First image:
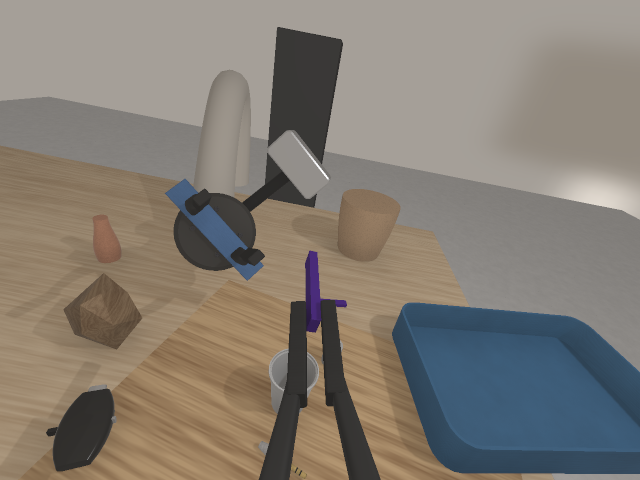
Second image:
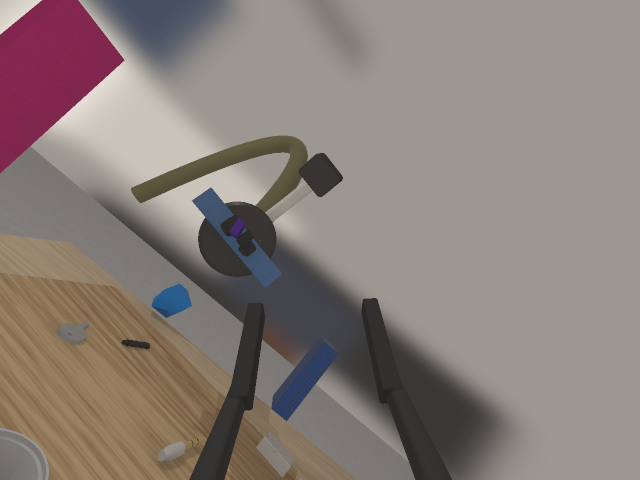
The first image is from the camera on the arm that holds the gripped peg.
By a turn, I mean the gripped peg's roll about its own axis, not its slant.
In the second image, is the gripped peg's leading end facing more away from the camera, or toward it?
toward
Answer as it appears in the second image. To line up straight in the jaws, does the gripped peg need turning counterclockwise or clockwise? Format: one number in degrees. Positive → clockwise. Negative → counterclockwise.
+18
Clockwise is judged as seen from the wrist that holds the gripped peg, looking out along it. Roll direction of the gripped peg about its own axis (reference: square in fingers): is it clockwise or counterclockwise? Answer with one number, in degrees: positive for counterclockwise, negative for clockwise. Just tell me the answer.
-18
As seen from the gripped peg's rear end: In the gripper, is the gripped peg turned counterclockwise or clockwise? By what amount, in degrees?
clockwise, 18°
